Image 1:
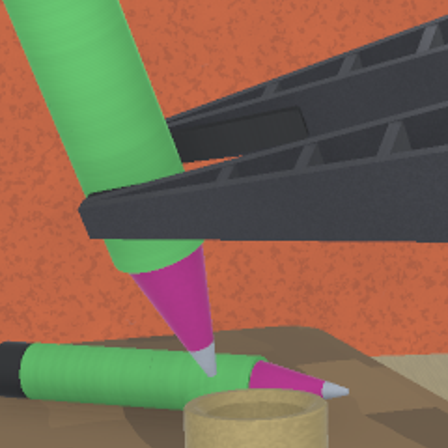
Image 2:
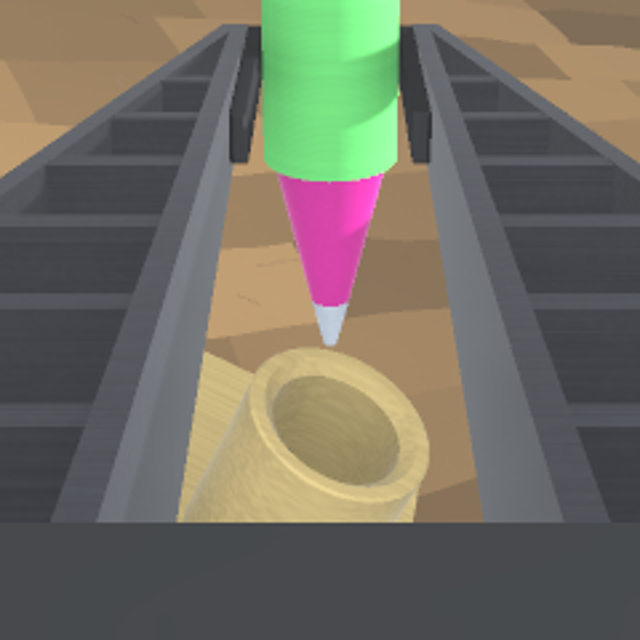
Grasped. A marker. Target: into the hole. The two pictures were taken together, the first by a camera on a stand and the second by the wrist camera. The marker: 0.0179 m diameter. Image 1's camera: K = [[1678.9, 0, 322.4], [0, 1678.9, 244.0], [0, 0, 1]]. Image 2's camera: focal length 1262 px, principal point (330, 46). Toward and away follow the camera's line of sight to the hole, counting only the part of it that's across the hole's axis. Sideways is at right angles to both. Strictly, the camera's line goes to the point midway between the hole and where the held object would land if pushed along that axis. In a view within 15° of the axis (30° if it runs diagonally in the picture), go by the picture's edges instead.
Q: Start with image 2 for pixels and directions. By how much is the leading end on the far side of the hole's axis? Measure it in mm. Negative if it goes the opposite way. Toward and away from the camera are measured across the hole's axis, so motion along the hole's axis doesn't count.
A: 5.0
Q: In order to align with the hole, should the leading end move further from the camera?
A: No
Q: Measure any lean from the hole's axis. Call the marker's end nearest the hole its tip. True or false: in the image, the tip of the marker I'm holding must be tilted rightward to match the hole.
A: False
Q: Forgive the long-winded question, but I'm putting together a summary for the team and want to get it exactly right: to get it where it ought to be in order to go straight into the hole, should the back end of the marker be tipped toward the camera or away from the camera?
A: Toward
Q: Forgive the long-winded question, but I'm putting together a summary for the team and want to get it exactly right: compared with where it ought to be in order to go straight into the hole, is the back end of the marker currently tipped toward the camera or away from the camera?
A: Away
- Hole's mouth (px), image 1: (255, 403)
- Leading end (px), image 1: (212, 374)
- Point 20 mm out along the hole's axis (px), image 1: (252, 299)
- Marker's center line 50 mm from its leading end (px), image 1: (117, 140)
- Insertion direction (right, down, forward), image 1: [0.02, 0.99, 0.14]
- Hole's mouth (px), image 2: (341, 418)
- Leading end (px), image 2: (330, 342)
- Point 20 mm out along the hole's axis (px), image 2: (400, 315)
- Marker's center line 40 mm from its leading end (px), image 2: (330, 72)
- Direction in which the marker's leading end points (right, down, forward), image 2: [0.00, 0.96, 0.29]
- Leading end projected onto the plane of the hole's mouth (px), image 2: (313, 374)
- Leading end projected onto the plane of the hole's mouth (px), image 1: (213, 408)
